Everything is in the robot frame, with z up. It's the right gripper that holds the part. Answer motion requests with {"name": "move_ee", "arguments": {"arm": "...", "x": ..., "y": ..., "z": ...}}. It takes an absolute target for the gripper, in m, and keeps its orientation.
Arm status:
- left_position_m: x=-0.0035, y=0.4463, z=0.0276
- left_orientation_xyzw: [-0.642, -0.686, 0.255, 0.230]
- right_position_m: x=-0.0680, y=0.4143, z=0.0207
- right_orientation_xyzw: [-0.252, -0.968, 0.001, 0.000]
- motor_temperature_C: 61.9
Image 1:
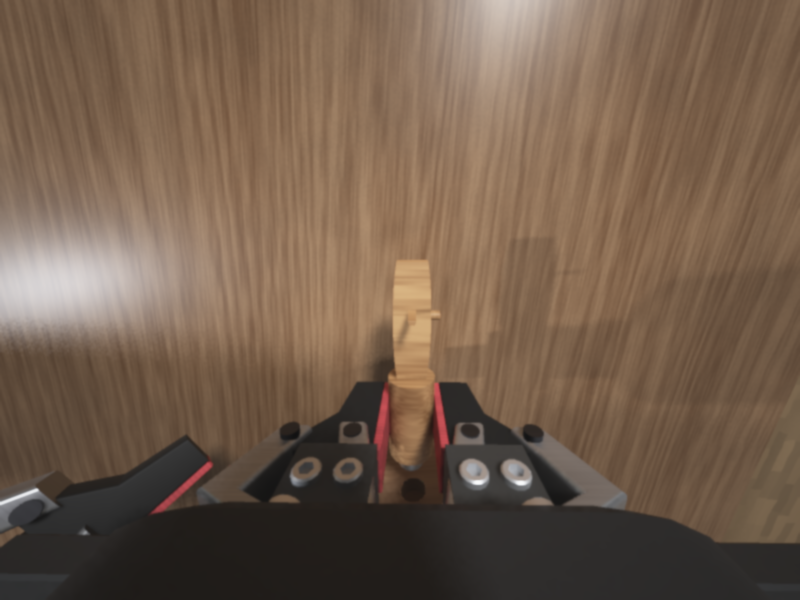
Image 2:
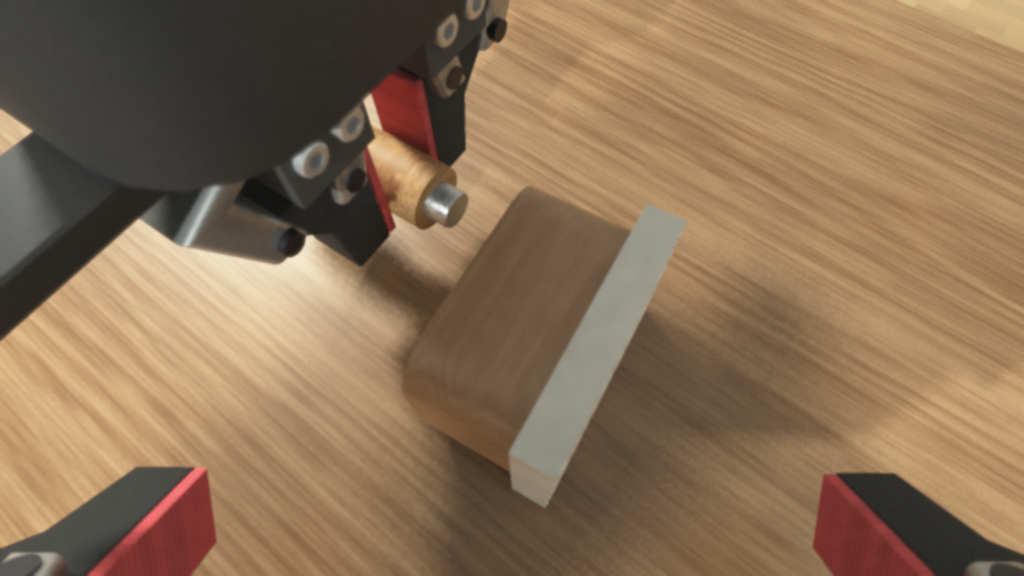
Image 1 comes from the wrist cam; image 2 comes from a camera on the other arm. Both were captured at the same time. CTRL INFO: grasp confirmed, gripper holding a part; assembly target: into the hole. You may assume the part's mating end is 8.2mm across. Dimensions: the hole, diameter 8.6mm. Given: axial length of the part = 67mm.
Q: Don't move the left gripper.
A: {"name": "move_ee", "arguments": {"arm": "left", "x": -0.0035, "y": 0.4463, "z": 0.0276}}
